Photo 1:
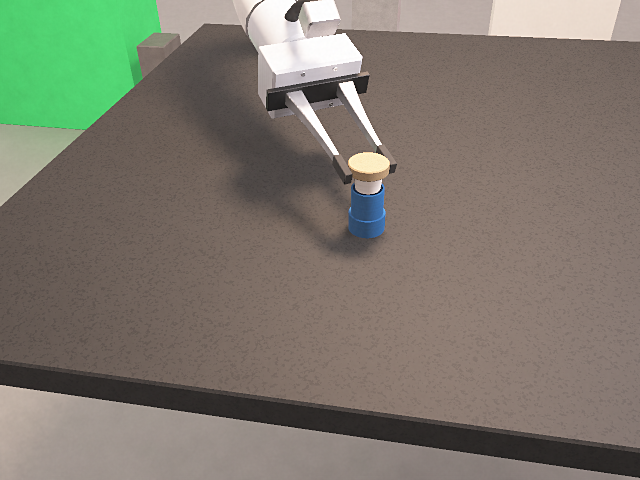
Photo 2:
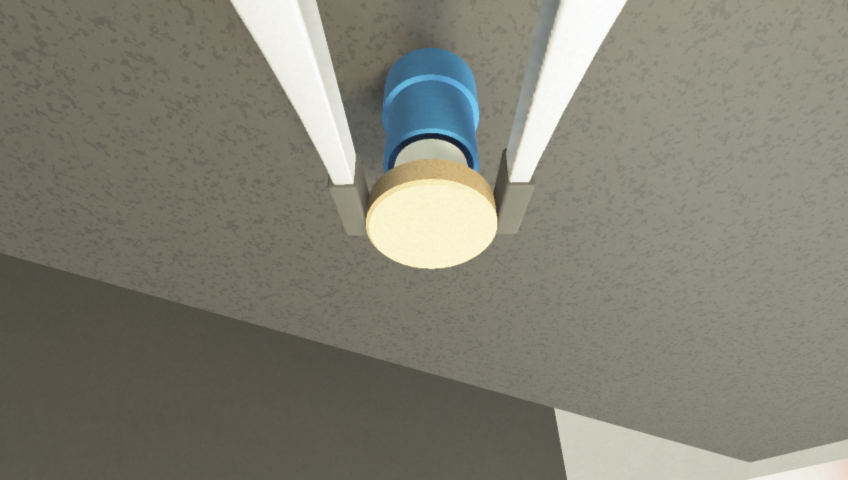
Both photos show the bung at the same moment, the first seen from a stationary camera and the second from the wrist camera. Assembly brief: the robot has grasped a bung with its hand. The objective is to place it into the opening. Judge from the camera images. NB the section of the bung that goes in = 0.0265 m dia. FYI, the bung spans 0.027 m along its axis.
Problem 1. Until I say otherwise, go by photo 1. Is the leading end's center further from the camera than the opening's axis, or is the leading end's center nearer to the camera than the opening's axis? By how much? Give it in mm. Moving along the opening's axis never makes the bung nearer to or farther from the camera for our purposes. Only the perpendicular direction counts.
0.0 mm

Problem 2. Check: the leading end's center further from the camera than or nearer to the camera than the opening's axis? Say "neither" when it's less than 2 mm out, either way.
neither
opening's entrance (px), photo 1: (367, 187)
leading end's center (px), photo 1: (367, 187)
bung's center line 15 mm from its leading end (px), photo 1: (368, 173)
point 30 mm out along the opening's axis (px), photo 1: (368, 158)
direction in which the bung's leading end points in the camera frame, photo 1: [0.01, 0.80, 0.59]
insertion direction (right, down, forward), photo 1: [0.01, 0.80, 0.59]
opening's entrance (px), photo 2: (430, 168)
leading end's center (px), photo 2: (430, 168)
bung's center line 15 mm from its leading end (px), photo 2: (431, 201)
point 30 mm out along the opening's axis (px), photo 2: (431, 239)
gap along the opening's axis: 0.2 mm
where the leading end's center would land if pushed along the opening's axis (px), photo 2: (430, 168)
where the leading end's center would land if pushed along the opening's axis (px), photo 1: (367, 187)
